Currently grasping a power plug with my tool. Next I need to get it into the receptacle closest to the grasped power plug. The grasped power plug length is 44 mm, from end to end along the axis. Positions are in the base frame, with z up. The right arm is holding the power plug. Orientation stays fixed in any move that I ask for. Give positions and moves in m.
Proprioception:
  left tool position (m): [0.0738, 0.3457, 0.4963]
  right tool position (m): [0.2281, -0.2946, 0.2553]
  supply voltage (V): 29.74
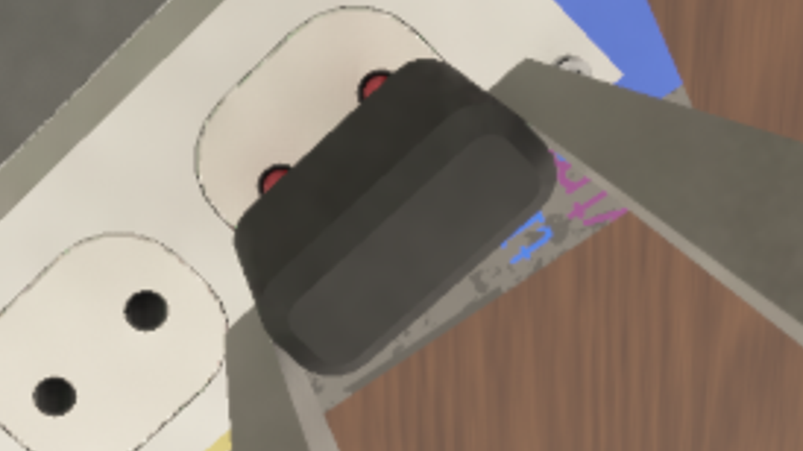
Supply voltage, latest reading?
29.74 V
